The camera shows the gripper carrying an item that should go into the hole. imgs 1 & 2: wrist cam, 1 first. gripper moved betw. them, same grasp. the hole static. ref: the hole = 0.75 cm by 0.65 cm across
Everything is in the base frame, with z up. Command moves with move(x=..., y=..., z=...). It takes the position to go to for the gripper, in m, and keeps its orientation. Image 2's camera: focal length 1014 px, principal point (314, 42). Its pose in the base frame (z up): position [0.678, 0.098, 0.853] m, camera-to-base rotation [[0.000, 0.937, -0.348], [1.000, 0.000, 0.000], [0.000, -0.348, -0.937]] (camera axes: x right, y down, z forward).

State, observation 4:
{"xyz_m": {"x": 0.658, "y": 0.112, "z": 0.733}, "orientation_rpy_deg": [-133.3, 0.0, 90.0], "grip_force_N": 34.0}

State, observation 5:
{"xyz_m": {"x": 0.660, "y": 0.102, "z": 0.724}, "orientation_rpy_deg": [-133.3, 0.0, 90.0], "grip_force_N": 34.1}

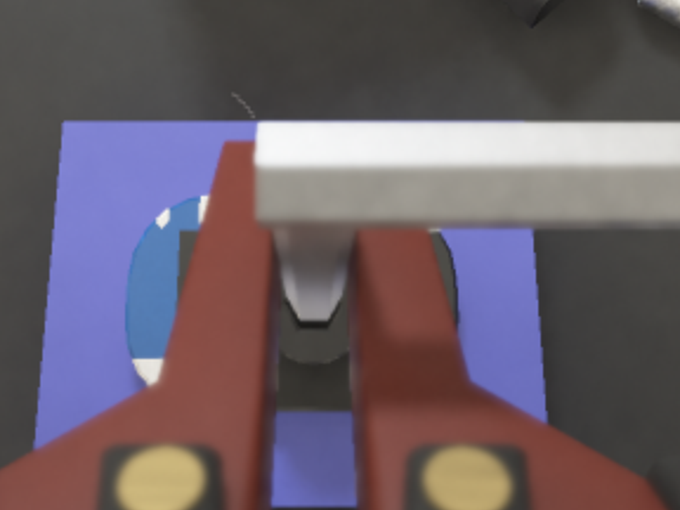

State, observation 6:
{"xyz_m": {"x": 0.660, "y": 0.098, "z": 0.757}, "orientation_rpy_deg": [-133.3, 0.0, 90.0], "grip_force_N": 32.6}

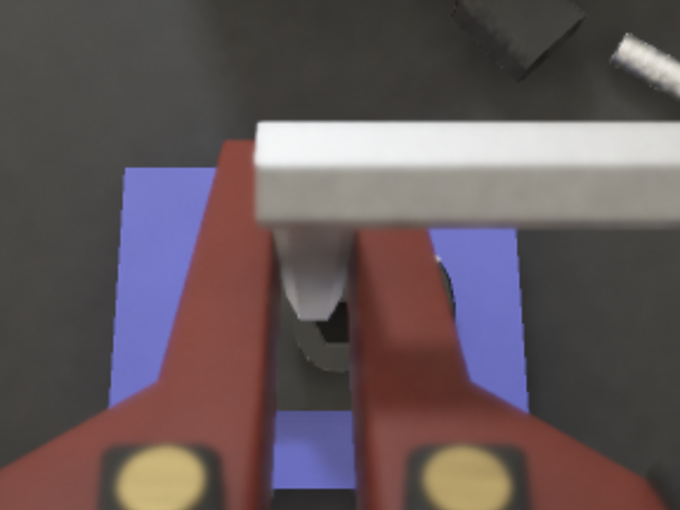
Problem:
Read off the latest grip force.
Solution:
32.6 N
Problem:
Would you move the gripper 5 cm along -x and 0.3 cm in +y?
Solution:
move(x=0.610, y=0.101, z=0.757)
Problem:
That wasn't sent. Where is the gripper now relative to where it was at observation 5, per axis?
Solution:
{"x": 0.000, "y": -0.004, "z": 0.033}
